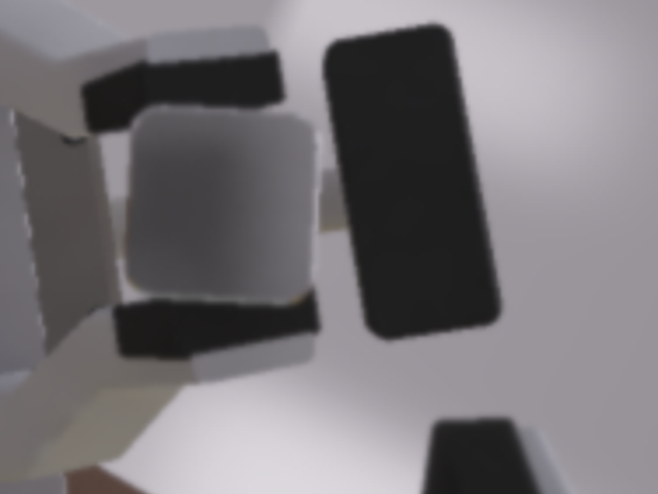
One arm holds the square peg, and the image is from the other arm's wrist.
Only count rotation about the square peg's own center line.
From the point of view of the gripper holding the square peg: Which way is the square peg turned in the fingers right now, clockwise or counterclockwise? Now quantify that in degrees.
counterclockwise, 11°
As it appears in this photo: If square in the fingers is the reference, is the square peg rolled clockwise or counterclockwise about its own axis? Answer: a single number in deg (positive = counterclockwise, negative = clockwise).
-11
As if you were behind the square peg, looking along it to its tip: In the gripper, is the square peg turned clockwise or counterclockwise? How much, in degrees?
counterclockwise, 11°
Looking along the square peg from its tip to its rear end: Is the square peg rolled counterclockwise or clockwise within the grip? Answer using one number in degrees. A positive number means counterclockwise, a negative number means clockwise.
-11
